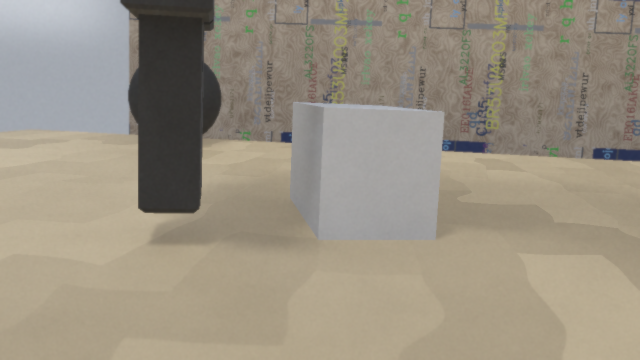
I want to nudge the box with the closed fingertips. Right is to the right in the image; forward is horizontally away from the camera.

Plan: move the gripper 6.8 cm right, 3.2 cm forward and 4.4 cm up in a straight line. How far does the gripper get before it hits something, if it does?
About 4.0 cm
